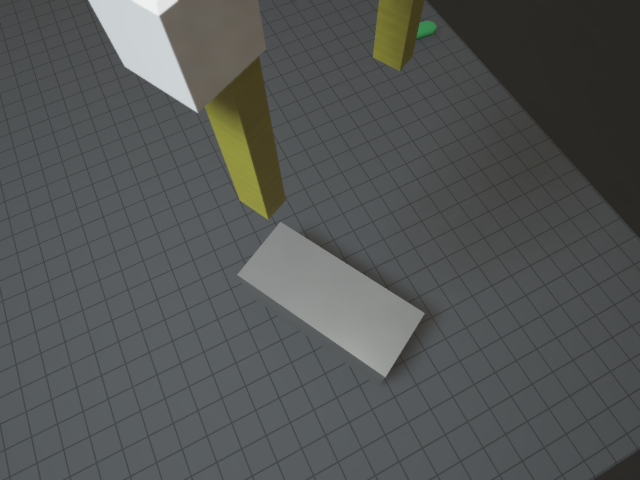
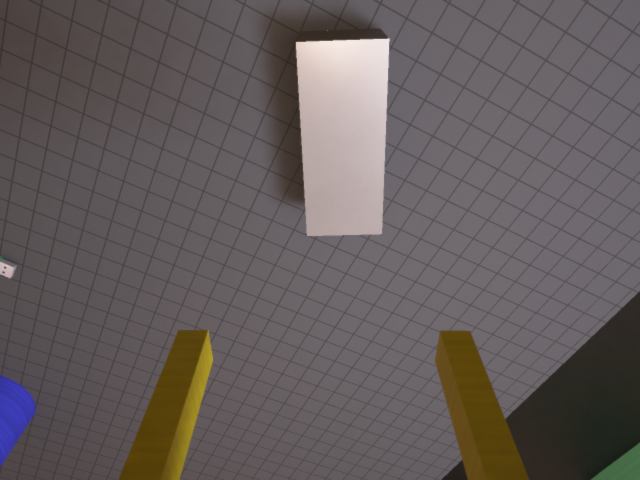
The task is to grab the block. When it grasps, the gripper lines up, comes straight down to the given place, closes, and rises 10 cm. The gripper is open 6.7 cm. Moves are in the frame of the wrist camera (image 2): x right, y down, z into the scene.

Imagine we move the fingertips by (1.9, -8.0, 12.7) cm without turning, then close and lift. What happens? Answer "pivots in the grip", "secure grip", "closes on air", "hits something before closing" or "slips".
closes on air
